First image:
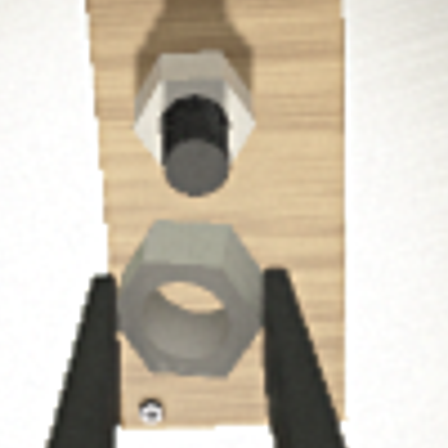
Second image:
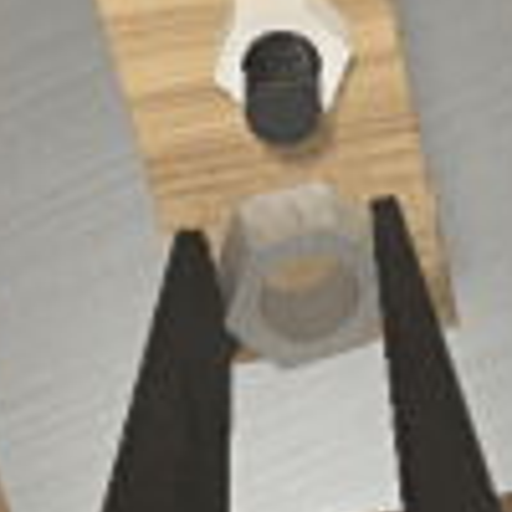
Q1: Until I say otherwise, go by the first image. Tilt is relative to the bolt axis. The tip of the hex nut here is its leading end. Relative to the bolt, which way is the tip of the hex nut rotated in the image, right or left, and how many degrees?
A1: Right, 10 degrees
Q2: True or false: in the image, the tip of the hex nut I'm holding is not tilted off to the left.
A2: True
